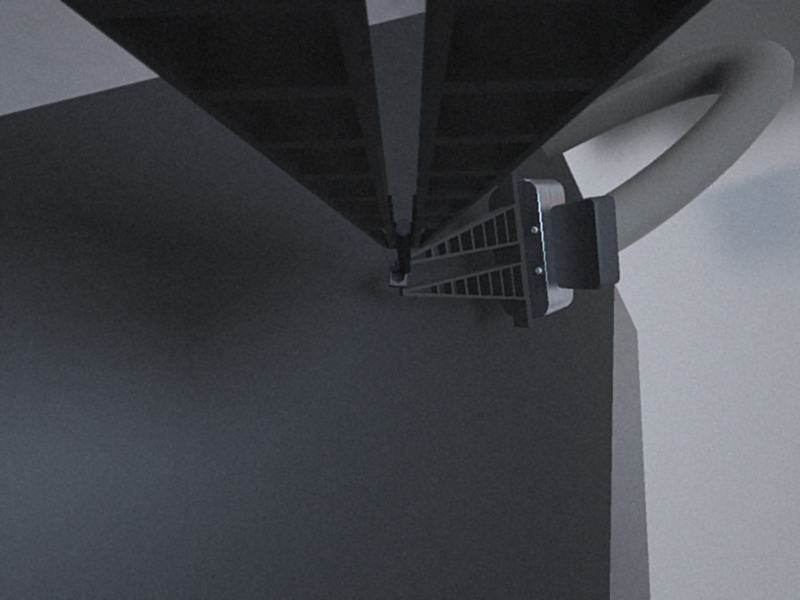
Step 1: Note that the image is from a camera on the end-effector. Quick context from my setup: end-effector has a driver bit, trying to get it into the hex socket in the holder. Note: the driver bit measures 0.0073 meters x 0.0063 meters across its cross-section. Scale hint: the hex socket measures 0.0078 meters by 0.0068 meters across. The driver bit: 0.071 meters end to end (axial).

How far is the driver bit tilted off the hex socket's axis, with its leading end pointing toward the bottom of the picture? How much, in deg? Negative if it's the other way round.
+7
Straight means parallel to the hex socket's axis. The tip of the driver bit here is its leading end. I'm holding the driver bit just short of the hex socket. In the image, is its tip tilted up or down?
Down
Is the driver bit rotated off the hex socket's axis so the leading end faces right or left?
Right
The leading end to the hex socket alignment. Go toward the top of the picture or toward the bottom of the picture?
Down
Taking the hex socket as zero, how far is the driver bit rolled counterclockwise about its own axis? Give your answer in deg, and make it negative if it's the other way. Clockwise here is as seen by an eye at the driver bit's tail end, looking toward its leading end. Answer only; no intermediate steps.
+2
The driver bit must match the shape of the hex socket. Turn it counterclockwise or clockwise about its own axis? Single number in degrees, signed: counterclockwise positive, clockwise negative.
-2
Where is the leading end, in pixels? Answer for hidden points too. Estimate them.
[404, 269]
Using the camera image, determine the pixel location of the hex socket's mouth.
[398, 276]
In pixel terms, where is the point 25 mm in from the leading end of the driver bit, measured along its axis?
[404, 258]
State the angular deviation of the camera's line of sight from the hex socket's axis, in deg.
5
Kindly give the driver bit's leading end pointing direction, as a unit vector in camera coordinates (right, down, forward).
[0.02, 0.13, 0.99]
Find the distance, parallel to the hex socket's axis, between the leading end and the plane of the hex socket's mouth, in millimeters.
Hard to tell from nearly end-on: about 0 to 14 mm. A side view would help.
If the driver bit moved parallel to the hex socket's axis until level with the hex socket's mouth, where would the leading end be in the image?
[404, 269]
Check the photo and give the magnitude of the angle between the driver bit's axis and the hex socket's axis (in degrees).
8
